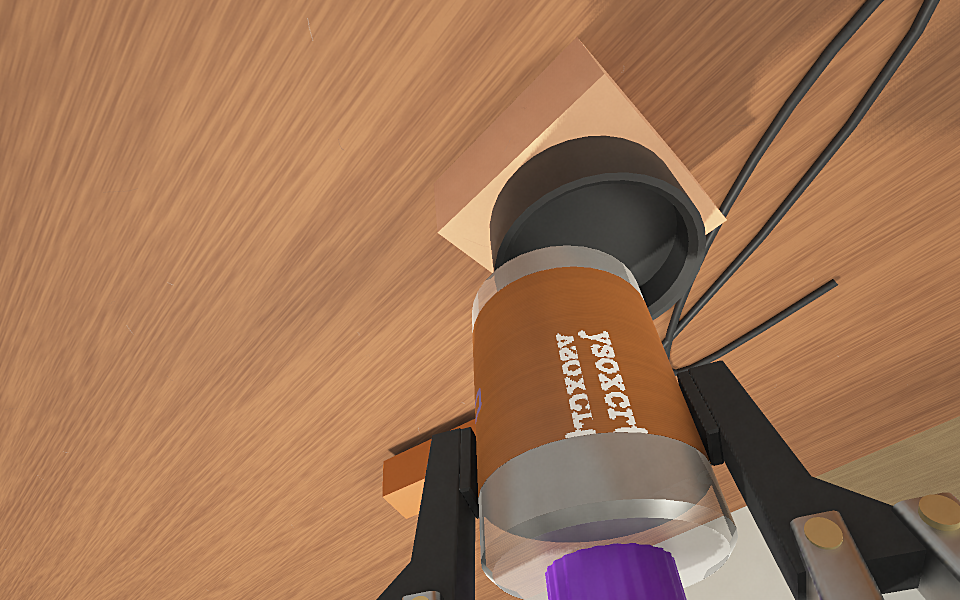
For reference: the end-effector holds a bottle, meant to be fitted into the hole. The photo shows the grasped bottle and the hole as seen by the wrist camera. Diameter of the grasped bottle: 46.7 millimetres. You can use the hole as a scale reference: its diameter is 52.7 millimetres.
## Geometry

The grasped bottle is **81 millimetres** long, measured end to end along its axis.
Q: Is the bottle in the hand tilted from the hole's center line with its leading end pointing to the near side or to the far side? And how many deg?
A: near side, 1°

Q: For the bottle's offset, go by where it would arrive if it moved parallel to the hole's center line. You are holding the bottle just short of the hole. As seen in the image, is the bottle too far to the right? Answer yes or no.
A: No

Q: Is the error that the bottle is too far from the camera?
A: Yes

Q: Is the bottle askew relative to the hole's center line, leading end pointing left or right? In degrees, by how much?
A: right, 1°

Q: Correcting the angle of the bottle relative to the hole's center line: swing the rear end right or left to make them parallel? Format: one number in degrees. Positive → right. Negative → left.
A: 1
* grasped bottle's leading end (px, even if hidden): (554, 307)
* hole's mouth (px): (598, 268)
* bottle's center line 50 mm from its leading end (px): (588, 472)
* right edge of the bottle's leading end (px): (629, 287)
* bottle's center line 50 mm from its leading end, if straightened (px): (592, 469)
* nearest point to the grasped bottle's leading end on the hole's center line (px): (606, 290)
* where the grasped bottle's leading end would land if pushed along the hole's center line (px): (548, 285)
